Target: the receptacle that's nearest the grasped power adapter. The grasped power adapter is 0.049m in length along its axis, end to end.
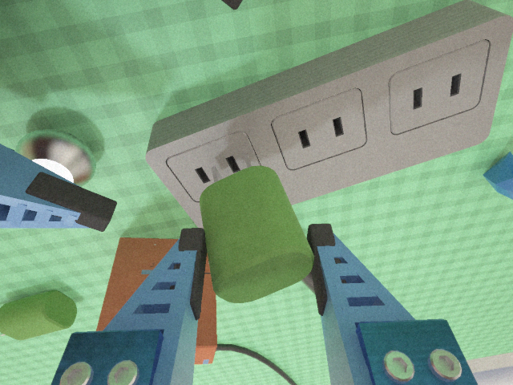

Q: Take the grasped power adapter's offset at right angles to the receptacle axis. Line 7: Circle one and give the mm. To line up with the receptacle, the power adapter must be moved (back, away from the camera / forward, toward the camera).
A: Back, away from the camera, 3.8 mm
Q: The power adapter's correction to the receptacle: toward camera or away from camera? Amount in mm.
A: Away from camera, 3.8 mm.
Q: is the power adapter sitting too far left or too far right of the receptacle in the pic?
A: too far right
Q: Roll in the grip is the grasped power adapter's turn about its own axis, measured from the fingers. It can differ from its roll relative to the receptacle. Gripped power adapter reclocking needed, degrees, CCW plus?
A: -19.6°
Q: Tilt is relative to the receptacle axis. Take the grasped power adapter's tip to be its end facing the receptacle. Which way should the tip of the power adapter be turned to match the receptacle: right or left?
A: Right
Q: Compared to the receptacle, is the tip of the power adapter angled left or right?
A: Left.
